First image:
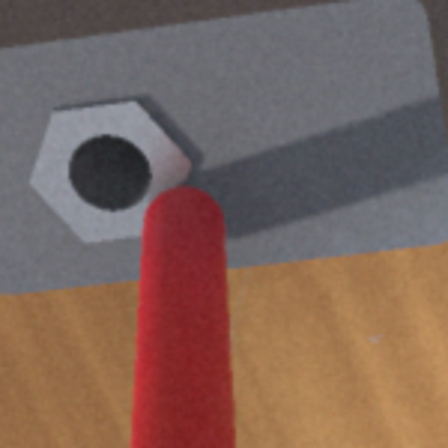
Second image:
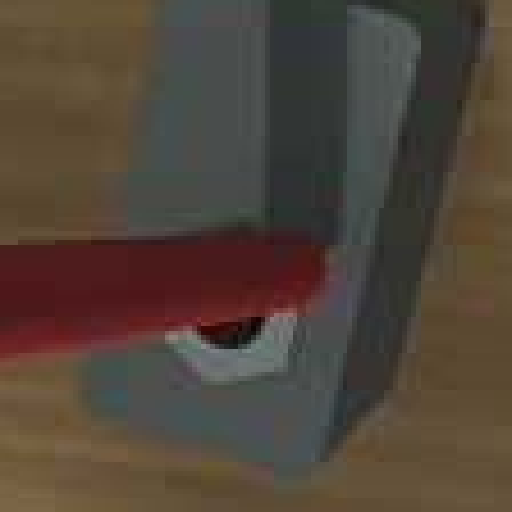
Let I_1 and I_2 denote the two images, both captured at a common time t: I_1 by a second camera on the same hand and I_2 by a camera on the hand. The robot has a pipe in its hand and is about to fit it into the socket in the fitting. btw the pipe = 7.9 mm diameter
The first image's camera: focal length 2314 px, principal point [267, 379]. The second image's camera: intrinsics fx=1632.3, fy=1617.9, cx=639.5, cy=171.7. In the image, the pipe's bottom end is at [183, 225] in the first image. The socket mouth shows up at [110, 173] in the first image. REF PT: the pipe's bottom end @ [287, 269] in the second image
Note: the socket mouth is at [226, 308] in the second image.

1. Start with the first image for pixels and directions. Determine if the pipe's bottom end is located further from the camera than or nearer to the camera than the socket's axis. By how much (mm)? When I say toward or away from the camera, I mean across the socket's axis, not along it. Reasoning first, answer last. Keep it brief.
The first image: tip at [183, 225], socket at [110, 173]
The second image: tip at [287, 269], socket at [226, 308]
Let g be the gap along the axis, d the offset away from the first image's camera, and s the offset to the right in the first image
s ≈ 8.3 mm
In the first image it looks 2.1 mm out along the axis: 0.46 g + 0.89 d - 0.04 s = 2.1
In the second image it looks -6.7 mm out along the axis: 0.46 g - 0.18 d - 0.87 s = -6.7
Solving: g = 1.8 mm, d = 1.8 mm
So: 1.8 mm further
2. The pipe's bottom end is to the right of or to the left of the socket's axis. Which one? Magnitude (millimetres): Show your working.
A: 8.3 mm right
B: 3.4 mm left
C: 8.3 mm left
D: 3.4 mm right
Tip at [183, 225], socket at [110, 173]
Gap along the axis ≈ 1.8 mm
Pushed straight in, it lands at [186, 217]
Its miss has a component of 86.3 px to the right
Scale that way ≈ 10.44 px/mm
Offset = 86.3 / 10.44 = 8.3 mm
So: A
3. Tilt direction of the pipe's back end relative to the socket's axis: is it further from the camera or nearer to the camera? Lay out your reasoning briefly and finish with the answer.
If it were straight, the pipe would be seen about 28° from end-on
It's seen about 18° from end-on
Its back end leans 28 - 18 = 10° nearer to the camera, so its tip points further from the camera
So: Nearer
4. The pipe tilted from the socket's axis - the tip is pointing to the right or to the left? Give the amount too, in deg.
5 degrees left
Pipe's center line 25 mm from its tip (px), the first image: [183, 314]
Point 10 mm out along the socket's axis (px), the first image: [92, 220]
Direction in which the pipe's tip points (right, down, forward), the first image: [-0.03, -0.37, 0.93]
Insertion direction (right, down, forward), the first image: [0.10, -0.50, 0.86]
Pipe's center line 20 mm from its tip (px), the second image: [181, 281]
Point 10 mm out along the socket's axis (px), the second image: [182, 337]
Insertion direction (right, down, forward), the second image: [0.15, -0.18, 0.97]
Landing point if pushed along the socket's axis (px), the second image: [294, 264]
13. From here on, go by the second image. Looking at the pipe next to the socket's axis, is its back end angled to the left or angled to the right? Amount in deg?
5 degrees left
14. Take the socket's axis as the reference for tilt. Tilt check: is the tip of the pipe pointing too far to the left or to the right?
right
